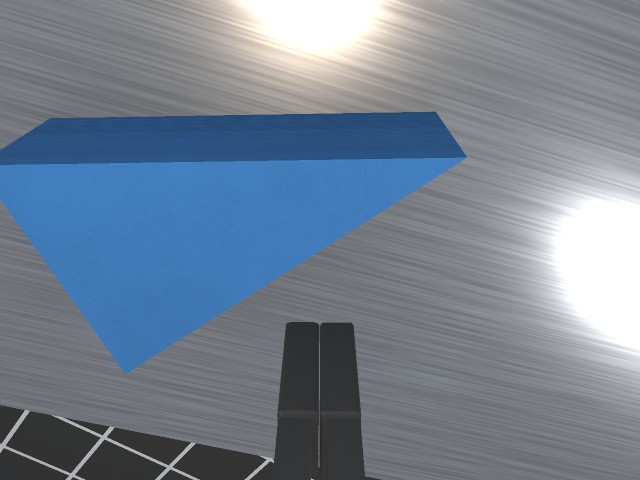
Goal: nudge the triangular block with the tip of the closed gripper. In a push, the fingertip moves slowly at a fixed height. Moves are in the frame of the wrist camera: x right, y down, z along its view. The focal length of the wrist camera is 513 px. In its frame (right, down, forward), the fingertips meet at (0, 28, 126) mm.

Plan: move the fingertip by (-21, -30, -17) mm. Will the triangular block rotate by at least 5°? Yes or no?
Yes

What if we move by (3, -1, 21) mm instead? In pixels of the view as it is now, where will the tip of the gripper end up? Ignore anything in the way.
(330, 333)

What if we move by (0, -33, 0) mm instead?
(318, 216)
